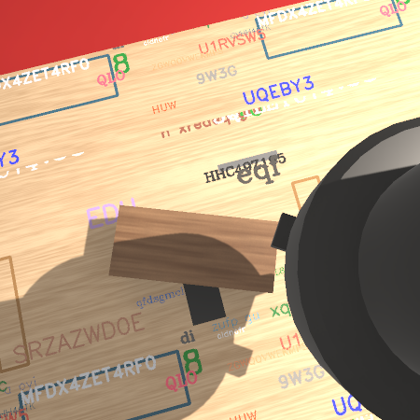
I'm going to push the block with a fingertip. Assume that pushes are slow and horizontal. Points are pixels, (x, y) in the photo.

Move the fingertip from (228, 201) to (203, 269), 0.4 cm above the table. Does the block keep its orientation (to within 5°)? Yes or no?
No
